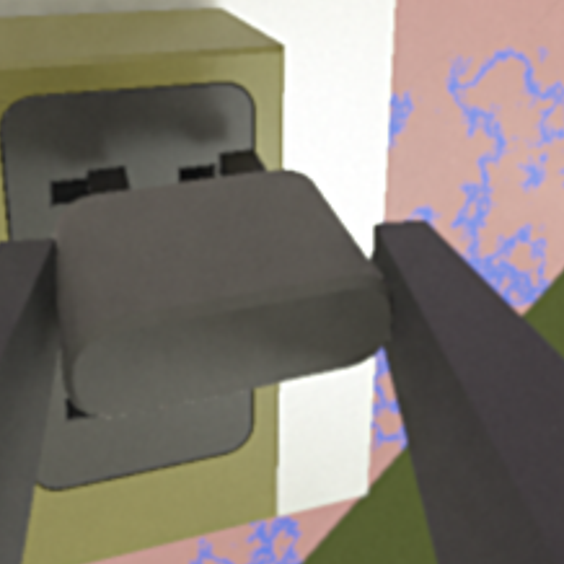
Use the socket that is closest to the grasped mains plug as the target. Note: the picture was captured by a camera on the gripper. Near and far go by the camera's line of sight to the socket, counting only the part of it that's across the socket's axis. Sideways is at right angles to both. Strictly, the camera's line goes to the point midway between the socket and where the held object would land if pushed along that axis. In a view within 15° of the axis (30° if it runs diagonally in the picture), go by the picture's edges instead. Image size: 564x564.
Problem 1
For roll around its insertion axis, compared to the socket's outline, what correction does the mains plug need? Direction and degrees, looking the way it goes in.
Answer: Clockwise 3°
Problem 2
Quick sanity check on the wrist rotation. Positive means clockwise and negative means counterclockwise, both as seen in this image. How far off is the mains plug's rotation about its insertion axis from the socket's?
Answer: -3°
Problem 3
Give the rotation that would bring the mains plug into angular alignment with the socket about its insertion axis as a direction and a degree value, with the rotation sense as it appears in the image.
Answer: clockwise 3 deg
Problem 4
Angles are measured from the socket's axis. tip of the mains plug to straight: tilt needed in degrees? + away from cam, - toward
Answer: +5°
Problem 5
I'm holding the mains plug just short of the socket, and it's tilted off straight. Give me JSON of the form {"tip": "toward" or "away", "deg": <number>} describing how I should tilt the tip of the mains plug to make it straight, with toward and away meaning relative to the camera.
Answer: {"tip": "away", "deg": 5}
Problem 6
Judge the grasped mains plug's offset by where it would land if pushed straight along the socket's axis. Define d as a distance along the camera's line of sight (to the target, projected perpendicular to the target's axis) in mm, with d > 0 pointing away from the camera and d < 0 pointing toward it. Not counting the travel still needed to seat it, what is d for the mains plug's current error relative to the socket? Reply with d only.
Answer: -2
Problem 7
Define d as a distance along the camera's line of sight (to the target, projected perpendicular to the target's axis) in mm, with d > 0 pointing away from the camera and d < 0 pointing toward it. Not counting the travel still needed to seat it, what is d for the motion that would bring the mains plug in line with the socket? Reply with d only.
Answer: 2
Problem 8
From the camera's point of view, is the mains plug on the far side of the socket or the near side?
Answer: The near side
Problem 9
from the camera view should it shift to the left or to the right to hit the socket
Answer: to the left
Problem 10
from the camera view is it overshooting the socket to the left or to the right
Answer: to the right
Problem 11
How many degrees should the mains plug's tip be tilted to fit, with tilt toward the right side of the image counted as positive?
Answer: -5°
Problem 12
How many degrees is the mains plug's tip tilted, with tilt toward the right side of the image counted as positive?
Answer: 5°
